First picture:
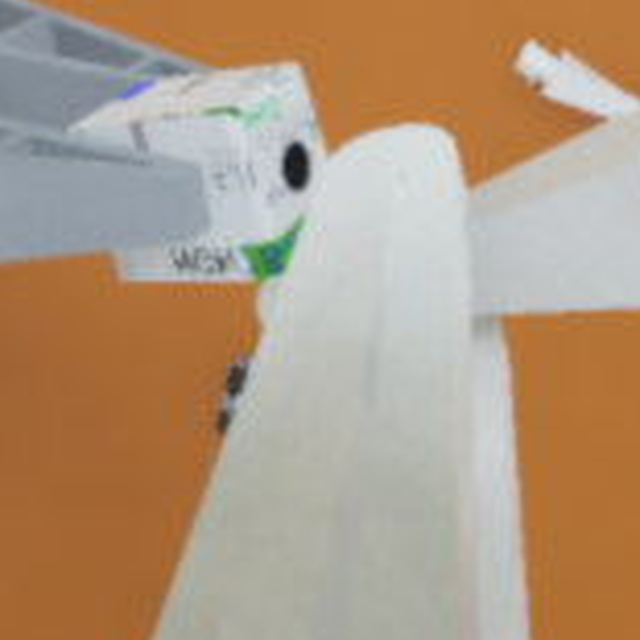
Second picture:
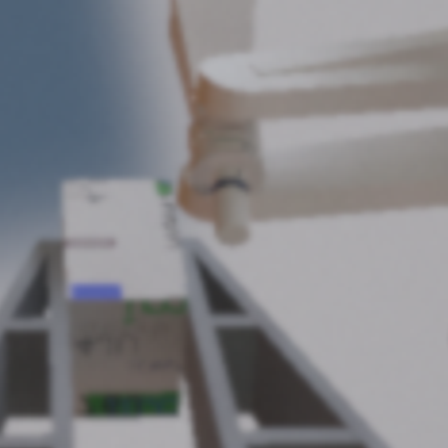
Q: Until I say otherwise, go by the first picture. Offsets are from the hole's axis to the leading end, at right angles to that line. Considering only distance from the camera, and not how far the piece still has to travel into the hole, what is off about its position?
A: It is too close to the camera
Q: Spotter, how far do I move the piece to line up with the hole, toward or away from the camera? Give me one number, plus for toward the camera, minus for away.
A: -12.2 mm
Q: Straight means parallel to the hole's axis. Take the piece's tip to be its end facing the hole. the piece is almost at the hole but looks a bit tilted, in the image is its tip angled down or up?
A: its tip is angled down.
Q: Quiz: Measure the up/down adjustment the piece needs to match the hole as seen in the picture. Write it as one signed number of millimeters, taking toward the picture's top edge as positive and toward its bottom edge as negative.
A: +13.7 mm
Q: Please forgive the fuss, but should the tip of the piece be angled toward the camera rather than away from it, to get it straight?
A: Yes
